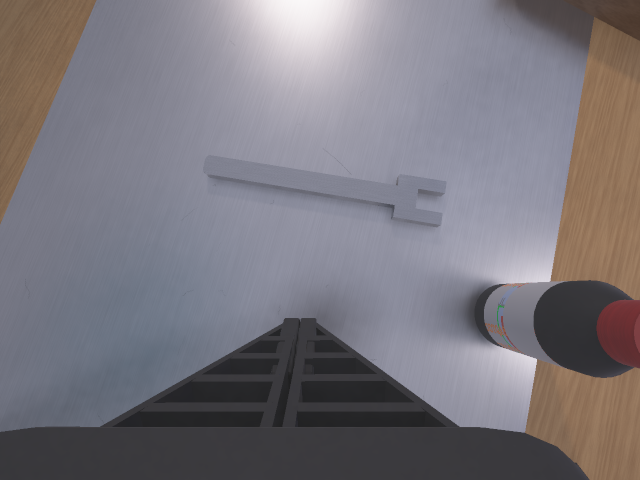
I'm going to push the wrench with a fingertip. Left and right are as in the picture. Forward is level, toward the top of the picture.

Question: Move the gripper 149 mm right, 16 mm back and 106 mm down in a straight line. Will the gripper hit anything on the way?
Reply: Yes.
